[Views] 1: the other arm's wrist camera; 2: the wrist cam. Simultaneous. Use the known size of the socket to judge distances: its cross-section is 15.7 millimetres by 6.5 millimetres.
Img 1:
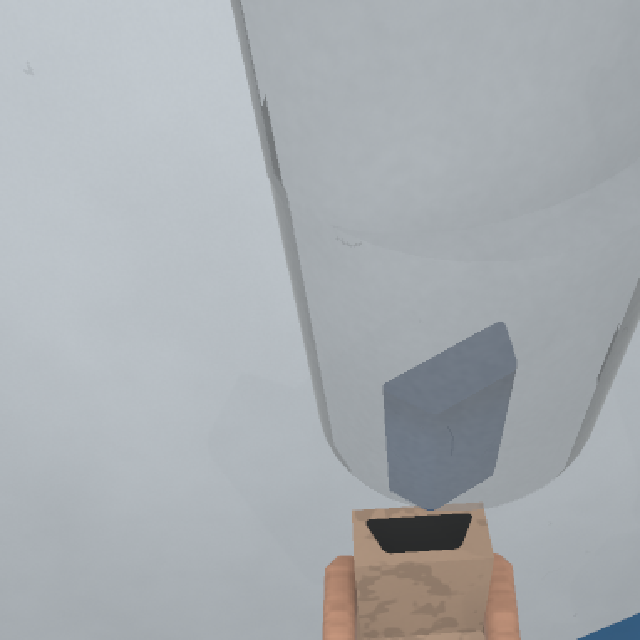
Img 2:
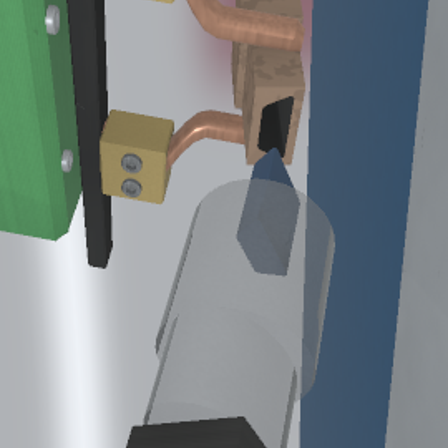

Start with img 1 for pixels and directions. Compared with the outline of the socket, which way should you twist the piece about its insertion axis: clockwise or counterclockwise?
Twist it clockwise.

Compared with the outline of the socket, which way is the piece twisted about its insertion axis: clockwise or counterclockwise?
It's twisted counterclockwise.

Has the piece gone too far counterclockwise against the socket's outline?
Yes

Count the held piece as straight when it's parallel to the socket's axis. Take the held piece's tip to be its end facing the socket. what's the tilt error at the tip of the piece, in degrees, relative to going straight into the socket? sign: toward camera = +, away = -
-14°

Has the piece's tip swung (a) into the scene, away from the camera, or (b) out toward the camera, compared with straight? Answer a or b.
a

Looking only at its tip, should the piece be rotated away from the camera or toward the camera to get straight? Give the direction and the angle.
Toward the camera, 14°

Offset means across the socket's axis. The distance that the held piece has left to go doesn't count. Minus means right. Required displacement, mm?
3.5 mm
